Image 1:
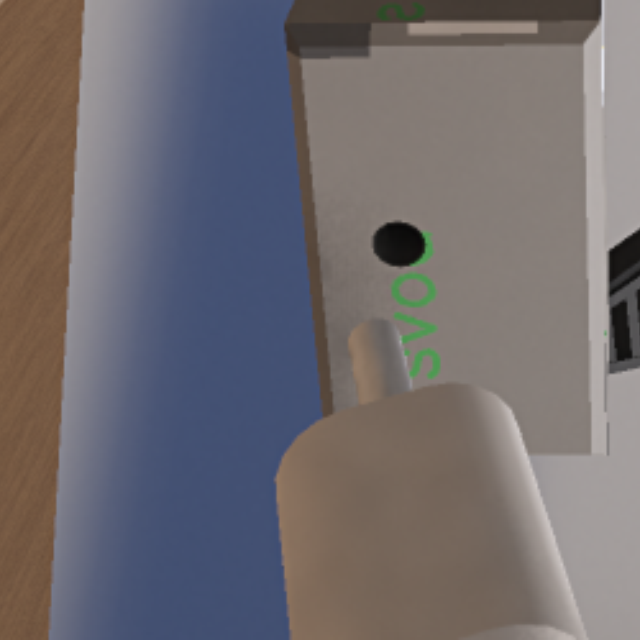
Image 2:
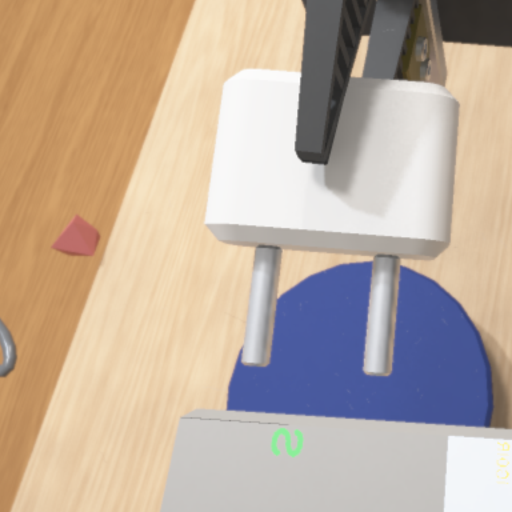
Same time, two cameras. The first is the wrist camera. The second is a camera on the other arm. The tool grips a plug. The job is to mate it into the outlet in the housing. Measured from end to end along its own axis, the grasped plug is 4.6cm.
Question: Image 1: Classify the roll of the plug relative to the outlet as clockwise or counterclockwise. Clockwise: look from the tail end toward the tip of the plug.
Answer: counterclockwise
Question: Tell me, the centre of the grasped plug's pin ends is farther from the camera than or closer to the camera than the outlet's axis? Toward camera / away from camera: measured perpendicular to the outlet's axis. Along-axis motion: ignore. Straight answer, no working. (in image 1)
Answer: farther
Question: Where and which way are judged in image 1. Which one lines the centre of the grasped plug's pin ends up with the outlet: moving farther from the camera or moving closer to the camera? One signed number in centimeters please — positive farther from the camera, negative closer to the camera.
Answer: -0.3
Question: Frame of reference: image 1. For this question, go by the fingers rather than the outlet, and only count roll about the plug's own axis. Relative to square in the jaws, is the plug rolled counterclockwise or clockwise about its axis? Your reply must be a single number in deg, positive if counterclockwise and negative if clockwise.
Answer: 8.4
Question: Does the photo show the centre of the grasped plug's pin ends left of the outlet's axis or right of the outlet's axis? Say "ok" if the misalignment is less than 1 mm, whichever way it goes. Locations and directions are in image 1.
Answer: ok
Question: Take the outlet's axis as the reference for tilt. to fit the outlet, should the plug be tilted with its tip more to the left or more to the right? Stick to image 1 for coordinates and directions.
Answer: right
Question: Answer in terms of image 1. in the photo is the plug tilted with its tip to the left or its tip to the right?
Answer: left
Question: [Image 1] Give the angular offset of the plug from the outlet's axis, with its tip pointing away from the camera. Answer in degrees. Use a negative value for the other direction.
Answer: 4.8
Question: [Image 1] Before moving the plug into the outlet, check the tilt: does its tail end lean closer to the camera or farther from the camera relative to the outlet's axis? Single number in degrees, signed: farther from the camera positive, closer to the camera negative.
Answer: -4.8
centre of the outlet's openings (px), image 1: (405, 331)
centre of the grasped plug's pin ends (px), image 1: (393, 426)
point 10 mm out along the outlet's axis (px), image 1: (390, 405)
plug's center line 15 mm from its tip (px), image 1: (419, 549)
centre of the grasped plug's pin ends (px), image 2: (316, 370)
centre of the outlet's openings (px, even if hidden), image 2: (325, 434)
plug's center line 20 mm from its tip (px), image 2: (329, 240)
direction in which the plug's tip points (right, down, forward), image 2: [-0.08, 0.97, -0.23]
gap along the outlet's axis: 0.9 cm
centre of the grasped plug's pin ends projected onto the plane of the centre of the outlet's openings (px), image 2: (307, 433)
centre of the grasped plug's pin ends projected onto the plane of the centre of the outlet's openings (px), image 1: (406, 356)
